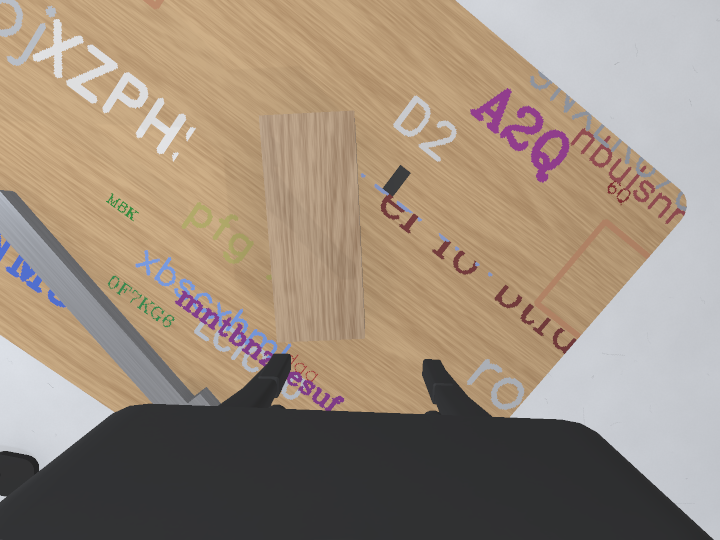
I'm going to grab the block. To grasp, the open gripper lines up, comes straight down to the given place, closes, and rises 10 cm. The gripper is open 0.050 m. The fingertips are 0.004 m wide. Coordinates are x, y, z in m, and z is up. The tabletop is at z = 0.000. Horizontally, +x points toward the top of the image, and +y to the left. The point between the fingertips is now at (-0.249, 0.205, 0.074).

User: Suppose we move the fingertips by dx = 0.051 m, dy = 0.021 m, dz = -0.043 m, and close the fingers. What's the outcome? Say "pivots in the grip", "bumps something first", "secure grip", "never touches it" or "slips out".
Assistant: secure grip

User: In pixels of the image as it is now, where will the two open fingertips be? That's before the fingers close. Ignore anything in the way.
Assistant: (261, 225) and (366, 229)

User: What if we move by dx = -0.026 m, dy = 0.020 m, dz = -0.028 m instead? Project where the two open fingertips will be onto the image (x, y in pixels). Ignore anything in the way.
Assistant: (259, 393) and (367, 397)

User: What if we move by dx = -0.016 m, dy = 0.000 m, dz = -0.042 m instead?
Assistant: (307, 362) and (408, 366)
